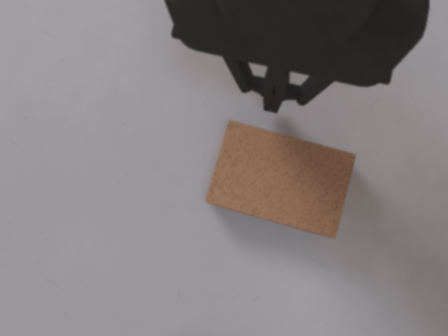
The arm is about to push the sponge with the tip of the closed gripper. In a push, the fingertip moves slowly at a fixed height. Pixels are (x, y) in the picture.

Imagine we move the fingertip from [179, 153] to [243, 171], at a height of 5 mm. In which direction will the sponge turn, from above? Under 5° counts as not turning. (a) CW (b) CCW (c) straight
c
